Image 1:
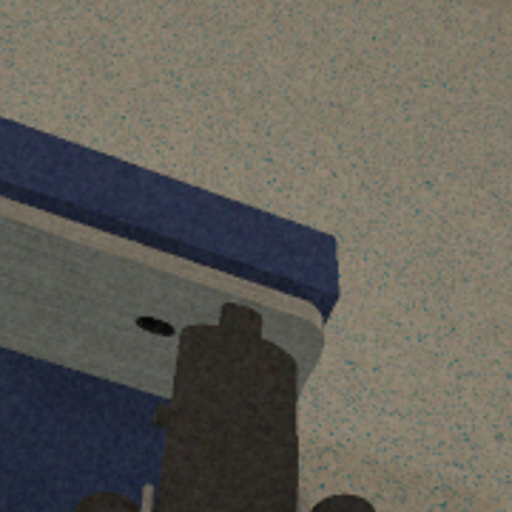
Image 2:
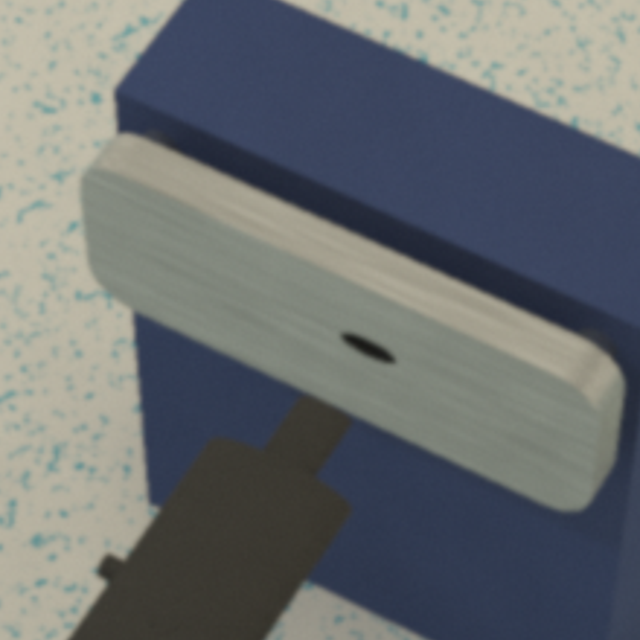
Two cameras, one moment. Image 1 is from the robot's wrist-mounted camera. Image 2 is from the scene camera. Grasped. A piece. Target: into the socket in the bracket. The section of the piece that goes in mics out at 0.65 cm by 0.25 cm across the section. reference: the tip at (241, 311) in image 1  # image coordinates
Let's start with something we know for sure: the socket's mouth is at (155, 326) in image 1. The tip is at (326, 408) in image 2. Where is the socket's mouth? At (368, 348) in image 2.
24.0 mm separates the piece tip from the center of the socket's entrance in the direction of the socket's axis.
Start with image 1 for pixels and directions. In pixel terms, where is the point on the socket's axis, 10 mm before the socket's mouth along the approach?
(150, 359)
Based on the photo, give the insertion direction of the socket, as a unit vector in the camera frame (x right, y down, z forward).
[0.04, -0.69, 0.72]
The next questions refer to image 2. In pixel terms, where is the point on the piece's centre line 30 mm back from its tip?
(179, 620)
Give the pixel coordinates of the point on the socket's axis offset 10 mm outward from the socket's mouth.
(325, 410)
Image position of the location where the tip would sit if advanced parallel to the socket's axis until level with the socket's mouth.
(436, 250)
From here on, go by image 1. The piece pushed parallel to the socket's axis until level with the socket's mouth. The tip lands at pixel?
(246, 230)
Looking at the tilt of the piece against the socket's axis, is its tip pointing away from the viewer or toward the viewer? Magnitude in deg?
0°
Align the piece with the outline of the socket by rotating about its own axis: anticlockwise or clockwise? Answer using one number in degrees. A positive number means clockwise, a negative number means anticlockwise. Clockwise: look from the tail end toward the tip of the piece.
0
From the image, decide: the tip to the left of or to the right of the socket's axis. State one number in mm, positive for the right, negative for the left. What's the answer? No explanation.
13.4
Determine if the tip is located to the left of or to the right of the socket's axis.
right
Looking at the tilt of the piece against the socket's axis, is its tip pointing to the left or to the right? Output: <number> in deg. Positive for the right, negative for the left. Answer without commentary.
0
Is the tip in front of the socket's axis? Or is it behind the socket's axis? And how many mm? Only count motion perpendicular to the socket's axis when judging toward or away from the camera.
in front, 21.4 mm
